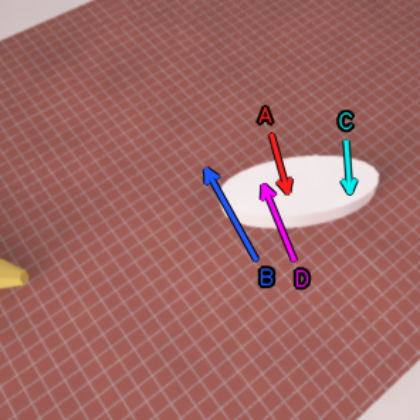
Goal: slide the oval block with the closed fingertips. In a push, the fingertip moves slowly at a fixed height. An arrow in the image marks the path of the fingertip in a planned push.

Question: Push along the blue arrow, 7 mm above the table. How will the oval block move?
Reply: It slides, and turns clockwise by about 20° (seen from above).
